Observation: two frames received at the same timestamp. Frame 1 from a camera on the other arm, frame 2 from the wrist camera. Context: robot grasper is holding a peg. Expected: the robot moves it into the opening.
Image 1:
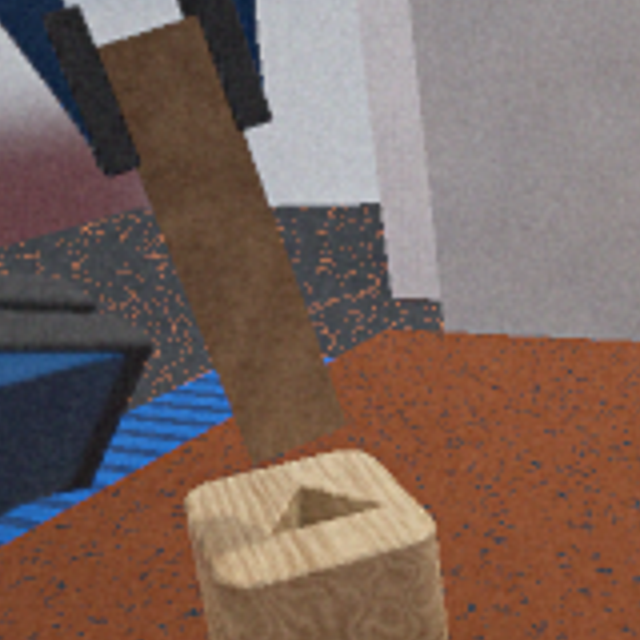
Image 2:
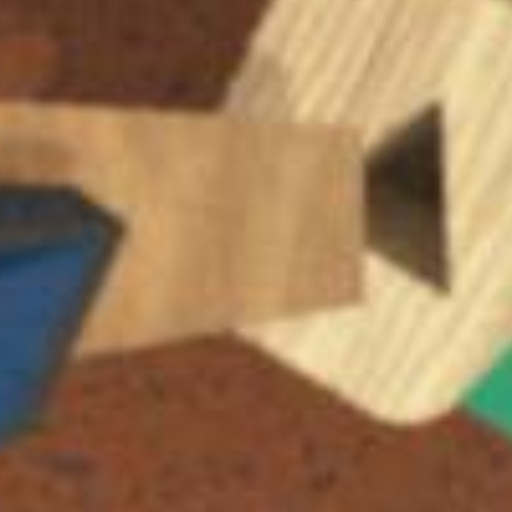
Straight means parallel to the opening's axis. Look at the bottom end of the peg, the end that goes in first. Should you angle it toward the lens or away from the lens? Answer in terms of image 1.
toward
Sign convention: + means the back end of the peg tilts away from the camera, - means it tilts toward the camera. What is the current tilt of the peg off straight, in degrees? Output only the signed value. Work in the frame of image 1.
-2
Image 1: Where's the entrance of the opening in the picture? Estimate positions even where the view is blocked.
(317, 507)
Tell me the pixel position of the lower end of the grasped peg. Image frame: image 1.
(293, 436)
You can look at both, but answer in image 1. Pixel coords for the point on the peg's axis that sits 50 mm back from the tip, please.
(211, 217)
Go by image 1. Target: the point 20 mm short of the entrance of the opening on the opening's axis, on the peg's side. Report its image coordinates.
(304, 423)
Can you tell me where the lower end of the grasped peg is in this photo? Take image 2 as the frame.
(318, 214)
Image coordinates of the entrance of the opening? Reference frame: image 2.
(387, 199)
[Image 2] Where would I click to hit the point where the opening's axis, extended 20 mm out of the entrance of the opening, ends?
(339, 218)
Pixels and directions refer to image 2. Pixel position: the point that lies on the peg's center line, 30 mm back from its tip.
(177, 222)
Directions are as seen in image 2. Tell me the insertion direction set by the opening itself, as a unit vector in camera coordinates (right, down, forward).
[0.27, -0.11, 0.96]
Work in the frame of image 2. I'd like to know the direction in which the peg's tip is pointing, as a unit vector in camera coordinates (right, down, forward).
[0.42, -0.02, 0.91]
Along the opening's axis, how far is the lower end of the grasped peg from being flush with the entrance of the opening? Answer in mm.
18.3 mm
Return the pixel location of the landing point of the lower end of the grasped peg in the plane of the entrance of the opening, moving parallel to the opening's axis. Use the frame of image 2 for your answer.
(363, 198)
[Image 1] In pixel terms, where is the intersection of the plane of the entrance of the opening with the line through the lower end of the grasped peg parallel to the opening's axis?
(305, 512)
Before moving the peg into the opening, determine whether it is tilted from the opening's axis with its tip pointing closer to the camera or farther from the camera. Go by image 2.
closer
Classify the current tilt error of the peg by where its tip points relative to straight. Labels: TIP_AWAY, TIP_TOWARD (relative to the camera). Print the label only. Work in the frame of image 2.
TIP_TOWARD
